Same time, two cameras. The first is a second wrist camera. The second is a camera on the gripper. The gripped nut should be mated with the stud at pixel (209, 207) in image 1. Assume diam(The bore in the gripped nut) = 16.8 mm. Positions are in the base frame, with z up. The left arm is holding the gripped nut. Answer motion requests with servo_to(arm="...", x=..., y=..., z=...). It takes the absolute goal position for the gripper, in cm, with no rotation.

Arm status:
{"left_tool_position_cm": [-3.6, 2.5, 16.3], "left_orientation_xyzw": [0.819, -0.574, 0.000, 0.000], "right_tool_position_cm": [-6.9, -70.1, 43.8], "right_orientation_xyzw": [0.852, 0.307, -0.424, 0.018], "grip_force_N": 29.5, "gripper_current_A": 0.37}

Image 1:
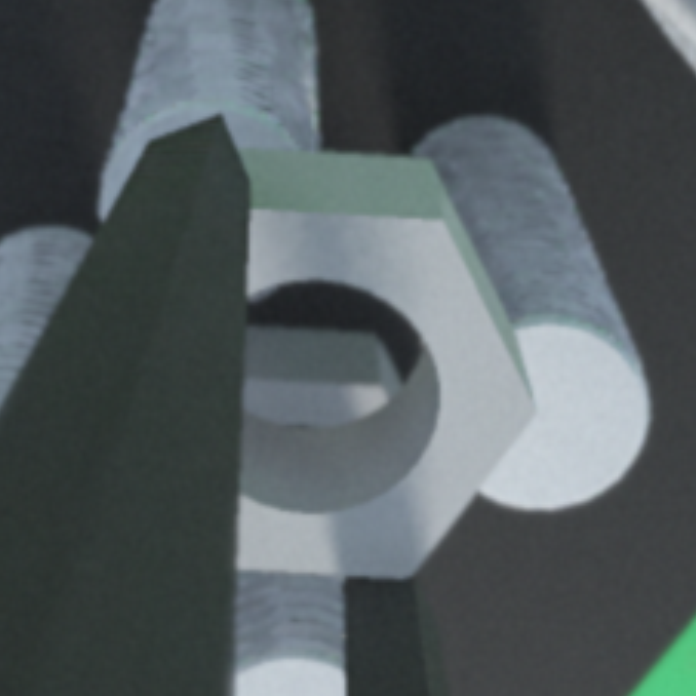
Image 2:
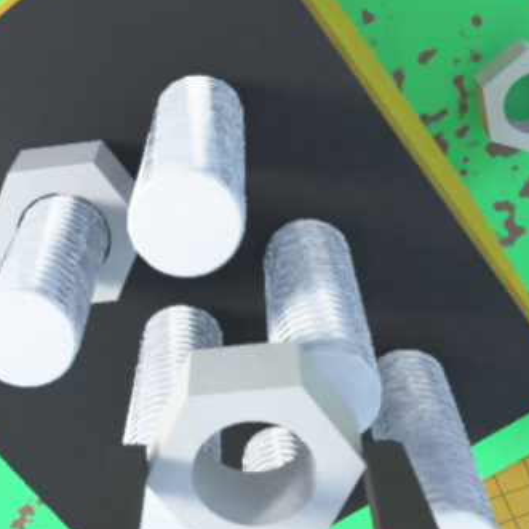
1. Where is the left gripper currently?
[-3.6, 2.5, 16.3]

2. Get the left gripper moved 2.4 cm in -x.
servo_to(arm="left", x=-6.0, y=2.5, z=16.3)
